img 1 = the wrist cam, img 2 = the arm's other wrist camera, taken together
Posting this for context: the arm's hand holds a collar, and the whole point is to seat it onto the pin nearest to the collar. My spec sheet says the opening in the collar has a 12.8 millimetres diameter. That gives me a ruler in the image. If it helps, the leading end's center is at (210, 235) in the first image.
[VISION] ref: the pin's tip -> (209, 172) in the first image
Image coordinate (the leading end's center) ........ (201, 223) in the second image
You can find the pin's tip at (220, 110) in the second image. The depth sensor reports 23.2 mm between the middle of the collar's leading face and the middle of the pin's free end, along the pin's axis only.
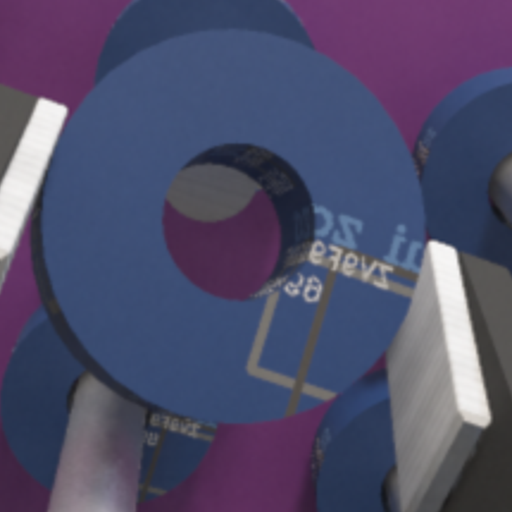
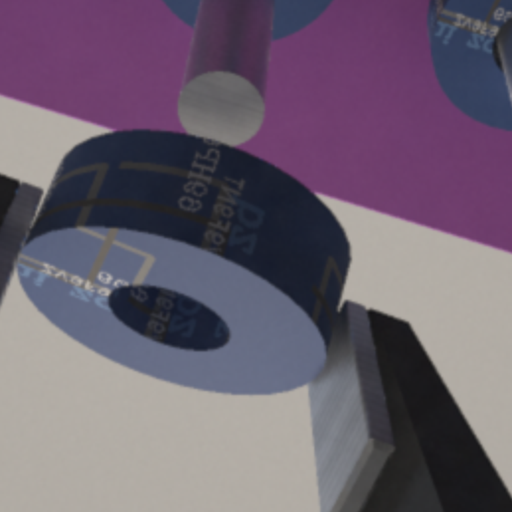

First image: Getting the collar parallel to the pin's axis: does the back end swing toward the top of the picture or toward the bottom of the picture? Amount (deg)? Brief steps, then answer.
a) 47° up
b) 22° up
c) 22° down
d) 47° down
Leading end at (210, 235)
10 mm back along its center line: (236, 223)
If it were straight, that would be at (211, 270)
The difference has a component of 43.7 px toward the top of the picture
At about 11.86 px/mm, that's 43.7 / 11.86 = 3.7 mm
Its back end leans asin(3.7 / 10) = 22° that way, so its leading end points toward the bottom of the picture
Answer: c
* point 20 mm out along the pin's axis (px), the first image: (209, 225)
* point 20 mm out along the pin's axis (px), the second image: (205, 206)
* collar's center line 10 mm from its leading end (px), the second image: (172, 306)
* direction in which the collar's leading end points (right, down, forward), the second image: [0.28, -0.81, 0.52]
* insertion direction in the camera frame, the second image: [0.09, -0.56, 0.82]
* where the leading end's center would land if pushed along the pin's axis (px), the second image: (219, 109)
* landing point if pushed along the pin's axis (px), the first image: (210, 173)
